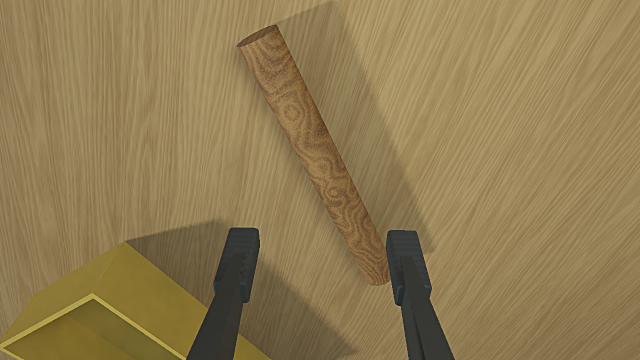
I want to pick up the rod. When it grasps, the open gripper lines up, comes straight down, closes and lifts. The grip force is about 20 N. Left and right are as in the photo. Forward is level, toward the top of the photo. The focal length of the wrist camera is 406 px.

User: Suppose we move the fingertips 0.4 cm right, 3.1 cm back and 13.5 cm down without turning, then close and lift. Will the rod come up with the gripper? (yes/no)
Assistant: no
